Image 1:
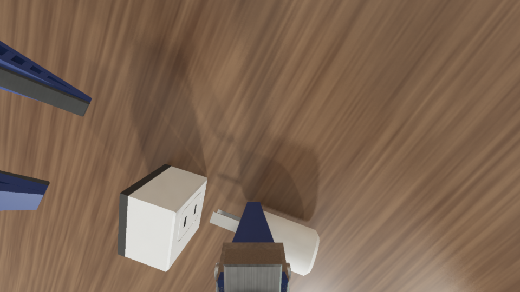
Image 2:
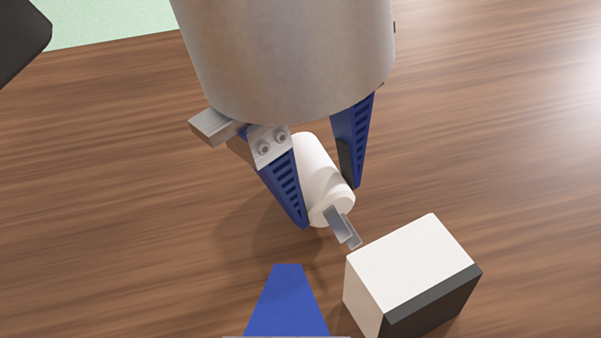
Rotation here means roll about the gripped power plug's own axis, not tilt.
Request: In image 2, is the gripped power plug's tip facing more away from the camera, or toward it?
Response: toward

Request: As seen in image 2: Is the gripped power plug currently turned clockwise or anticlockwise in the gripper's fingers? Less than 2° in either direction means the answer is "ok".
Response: anticlockwise
